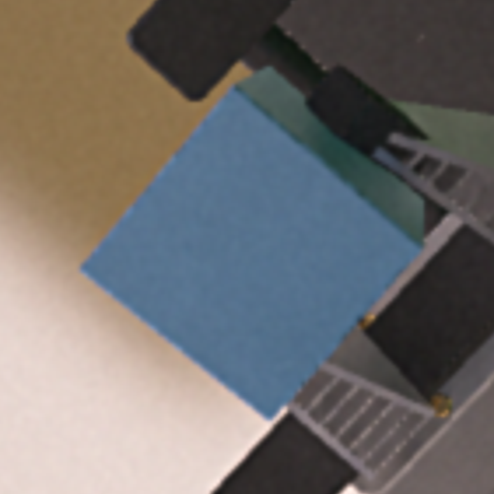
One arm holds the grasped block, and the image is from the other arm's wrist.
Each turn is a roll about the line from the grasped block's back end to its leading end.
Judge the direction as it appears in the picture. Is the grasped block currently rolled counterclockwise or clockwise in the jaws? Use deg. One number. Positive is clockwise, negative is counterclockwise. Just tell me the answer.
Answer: -2
